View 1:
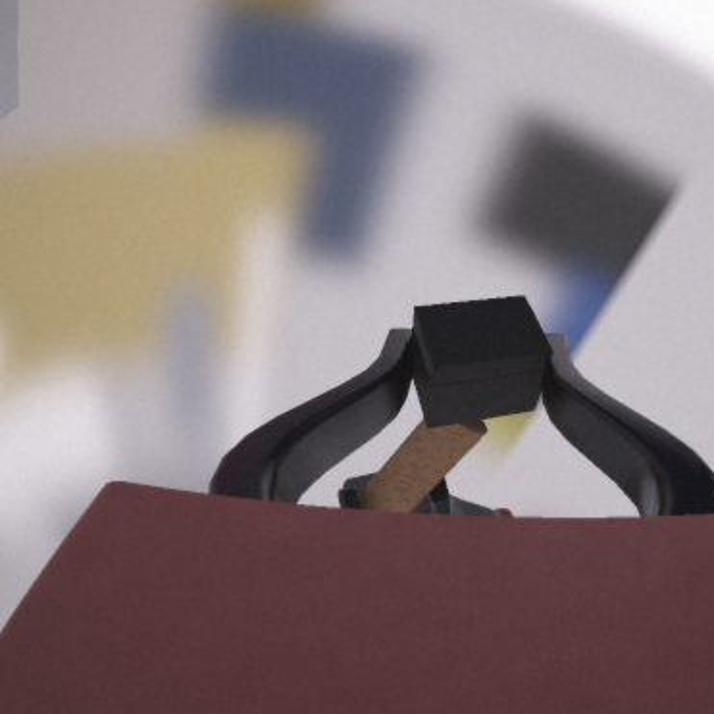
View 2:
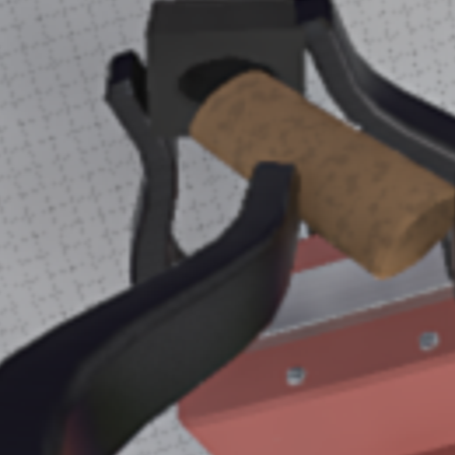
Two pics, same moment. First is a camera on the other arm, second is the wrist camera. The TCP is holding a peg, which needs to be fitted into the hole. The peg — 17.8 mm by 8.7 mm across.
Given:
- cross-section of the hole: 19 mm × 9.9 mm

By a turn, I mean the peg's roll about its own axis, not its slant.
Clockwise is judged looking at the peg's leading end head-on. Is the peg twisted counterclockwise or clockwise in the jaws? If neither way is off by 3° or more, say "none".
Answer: clockwise
